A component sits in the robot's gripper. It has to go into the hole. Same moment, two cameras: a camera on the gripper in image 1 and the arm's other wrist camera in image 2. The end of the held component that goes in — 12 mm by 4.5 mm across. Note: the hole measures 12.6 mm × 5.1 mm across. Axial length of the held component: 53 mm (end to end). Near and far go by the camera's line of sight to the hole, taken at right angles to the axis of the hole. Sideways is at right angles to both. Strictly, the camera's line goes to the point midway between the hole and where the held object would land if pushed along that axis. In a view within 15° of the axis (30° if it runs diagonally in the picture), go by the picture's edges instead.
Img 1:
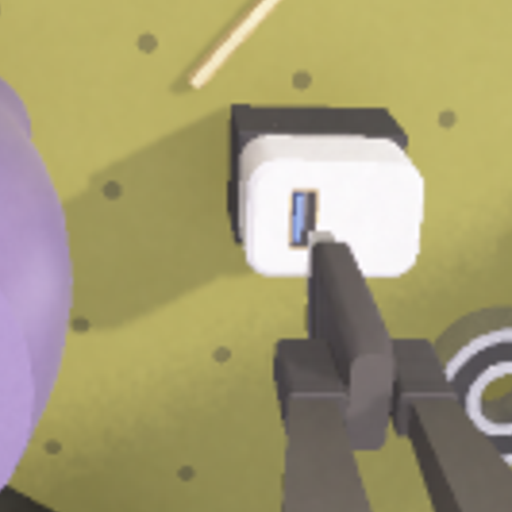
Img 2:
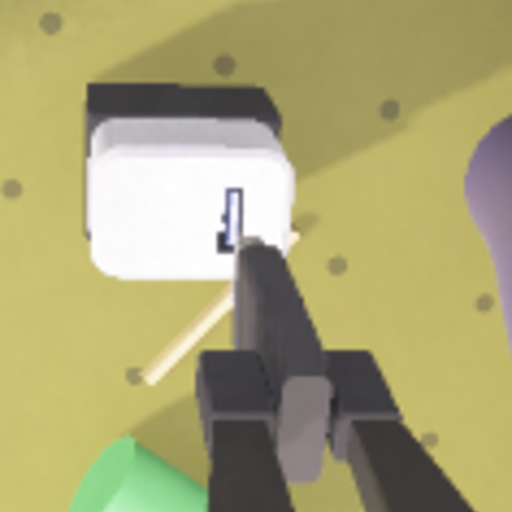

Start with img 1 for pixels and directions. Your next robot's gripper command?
It's lined up and straight, so guide it straight in.
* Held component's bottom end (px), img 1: (319, 261)
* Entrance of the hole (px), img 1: (303, 219)
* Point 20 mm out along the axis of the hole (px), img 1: (317, 256)
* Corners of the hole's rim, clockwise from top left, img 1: (292, 189), (318, 189), (314, 248), (289, 248)
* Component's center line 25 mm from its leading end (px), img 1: (339, 319)
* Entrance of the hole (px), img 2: (229, 220)
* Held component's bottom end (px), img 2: (246, 267)
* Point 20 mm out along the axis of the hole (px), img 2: (243, 262)
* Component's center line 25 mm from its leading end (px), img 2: (269, 333)
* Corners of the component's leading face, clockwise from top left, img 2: (234, 232), (262, 233), (257, 301), (230, 301)
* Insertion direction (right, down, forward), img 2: [0.01, -0.47, 0.88]
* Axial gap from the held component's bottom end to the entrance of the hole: 22 mm
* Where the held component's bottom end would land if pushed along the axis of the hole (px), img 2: (230, 219)
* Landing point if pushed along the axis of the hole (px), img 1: (303, 219)
